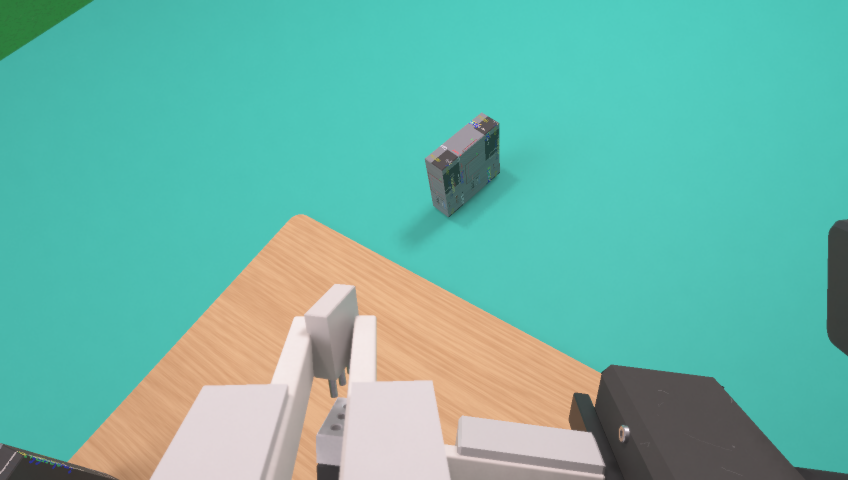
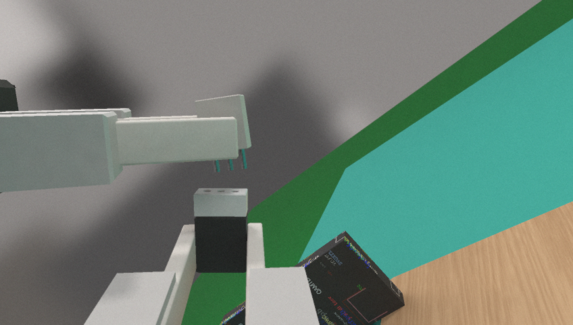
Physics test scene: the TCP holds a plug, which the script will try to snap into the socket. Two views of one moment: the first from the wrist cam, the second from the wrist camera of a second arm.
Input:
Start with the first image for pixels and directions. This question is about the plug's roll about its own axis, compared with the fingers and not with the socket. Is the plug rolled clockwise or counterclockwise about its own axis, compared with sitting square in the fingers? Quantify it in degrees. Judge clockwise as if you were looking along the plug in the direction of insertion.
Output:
22° clockwise
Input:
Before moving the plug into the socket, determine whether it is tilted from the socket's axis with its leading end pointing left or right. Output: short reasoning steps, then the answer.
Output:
Leading end at [342, 383]
20 mm back along its center line: [333, 319]
If it were straight, that would be at [342, 314]
The difference has a component of 8.5 px left
At about 3.94 px/mm, that's 8.5 / 3.94 = 2.2 mm
Its tail end leans asin(2.2 / 20) = 6° that way, so its leading end points right
=> Right
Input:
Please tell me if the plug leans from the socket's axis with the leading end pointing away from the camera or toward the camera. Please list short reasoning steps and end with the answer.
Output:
Leading end at [342, 383]
20 mm back along its center line: [333, 319]
If it were straight, that would be at [342, 314]
The difference has a component of 3.7 px toward the camera
At about 1.52 px/mm, that's 3.7 / 1.52 = 2.4 mm
Its tail end leans asin(2.4 / 20) = 7° that way, so its leading end points away from the camera
=> Away
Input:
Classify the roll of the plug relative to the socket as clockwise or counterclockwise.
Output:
Clockwise
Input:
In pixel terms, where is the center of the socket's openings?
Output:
[342, 415]
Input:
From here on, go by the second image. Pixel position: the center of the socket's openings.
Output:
[221, 190]
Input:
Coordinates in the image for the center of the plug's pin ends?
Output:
[230, 170]
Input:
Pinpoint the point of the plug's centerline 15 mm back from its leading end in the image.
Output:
[224, 128]
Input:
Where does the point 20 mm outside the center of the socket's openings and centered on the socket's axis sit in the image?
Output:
[220, 135]
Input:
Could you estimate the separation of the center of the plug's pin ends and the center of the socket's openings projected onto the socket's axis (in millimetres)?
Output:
7.6
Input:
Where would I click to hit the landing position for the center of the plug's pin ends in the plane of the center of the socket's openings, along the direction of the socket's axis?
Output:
[231, 190]
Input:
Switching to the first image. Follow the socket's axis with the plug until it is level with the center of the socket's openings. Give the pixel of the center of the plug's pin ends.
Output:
[343, 408]
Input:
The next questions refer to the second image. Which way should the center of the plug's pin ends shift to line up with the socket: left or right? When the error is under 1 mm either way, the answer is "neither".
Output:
Left
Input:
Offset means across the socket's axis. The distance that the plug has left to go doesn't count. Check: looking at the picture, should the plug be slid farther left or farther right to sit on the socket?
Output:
Farther left
